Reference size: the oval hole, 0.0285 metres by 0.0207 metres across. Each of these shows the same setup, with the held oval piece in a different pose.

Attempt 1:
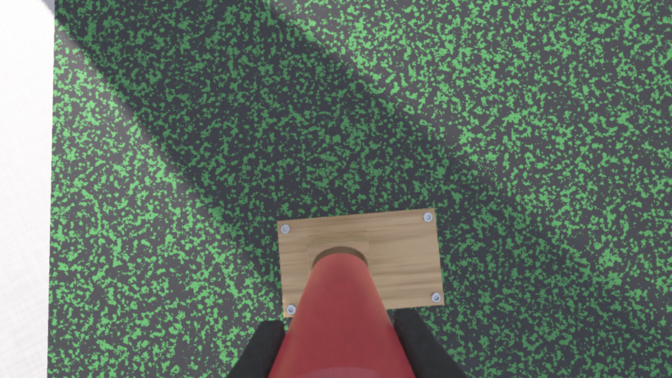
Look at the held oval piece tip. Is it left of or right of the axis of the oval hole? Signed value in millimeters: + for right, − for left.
0.0

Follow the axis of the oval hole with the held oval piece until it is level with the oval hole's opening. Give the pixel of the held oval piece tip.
(339, 267)

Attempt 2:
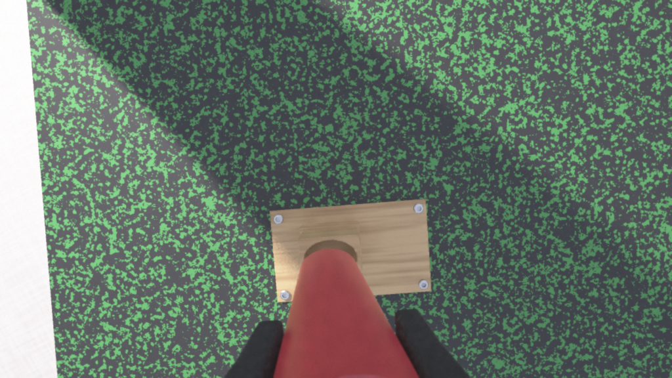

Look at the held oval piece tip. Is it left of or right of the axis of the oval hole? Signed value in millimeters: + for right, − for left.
-0.6

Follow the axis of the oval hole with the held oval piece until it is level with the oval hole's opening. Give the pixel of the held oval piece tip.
(329, 258)

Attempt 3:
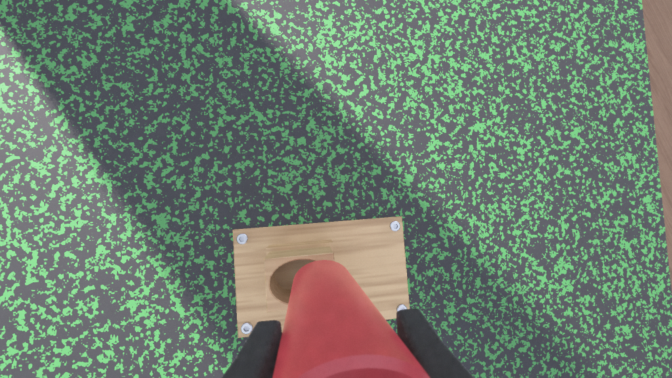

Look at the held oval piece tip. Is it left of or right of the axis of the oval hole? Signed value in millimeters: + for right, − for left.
9.9

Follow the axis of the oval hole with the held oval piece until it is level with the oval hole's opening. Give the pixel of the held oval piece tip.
(321, 279)
